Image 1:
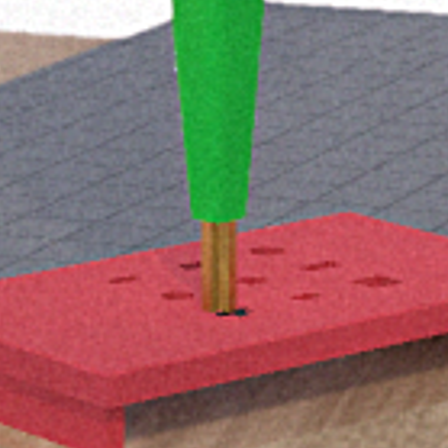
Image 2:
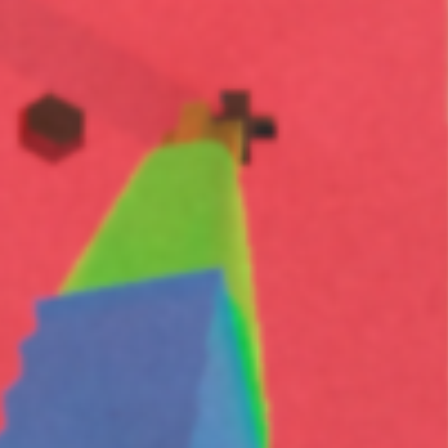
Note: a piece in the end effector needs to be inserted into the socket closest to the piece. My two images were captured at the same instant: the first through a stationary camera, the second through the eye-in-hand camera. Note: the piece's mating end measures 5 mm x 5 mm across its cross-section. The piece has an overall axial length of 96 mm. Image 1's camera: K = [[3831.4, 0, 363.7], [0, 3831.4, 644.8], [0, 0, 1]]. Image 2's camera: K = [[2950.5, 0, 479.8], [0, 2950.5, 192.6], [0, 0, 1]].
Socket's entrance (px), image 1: (232, 312)
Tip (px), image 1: (219, 308)
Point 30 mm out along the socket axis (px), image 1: (228, 87)
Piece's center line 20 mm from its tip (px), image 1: (218, 160)
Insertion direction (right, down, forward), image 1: [0.01, 0.94, 0.33]
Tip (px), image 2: (203, 137)
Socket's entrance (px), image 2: (236, 127)
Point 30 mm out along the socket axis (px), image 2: (202, 275)
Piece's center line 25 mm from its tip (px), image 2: (179, 257)
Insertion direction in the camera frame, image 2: [-0.02, -0.29, 0.96]
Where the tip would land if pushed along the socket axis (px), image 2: (203, 136)
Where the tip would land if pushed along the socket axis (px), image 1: (219, 309)
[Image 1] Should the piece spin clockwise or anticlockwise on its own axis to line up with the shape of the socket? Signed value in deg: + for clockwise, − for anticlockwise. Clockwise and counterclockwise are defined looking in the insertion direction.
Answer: 10
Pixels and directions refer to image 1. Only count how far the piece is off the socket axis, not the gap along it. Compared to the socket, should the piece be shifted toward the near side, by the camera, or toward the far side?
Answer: Toward the near side, 1.4 mm.
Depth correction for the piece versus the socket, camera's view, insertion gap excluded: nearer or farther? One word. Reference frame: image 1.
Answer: nearer
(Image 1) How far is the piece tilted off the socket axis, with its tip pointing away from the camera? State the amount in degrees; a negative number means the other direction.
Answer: 1
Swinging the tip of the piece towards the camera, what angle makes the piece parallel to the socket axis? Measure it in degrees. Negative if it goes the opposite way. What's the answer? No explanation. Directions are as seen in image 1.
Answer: 1
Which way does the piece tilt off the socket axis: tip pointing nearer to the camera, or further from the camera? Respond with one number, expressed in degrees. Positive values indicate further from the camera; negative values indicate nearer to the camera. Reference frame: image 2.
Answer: 0
